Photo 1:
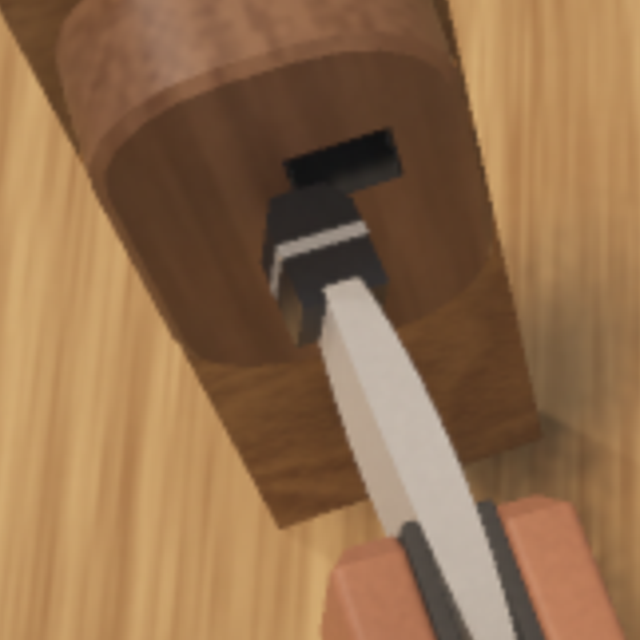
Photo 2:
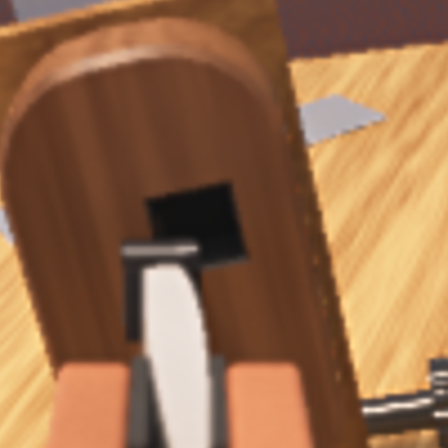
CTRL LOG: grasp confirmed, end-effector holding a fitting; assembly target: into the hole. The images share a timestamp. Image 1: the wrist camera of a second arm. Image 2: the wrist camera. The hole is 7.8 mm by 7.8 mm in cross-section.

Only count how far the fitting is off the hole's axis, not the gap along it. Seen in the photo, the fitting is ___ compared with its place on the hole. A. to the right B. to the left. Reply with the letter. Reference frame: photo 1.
B
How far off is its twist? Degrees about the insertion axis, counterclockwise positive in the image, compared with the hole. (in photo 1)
-13.4
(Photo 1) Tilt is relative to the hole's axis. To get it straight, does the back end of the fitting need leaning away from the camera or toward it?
Toward the camera
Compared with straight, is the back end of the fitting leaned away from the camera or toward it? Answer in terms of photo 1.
Away from the camera
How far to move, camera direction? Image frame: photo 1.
2.2 mm toward the camera.
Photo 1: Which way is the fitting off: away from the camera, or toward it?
away
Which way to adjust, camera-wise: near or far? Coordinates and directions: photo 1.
Near.
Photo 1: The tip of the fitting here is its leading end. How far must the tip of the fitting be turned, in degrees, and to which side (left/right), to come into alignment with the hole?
4.5 degrees, right
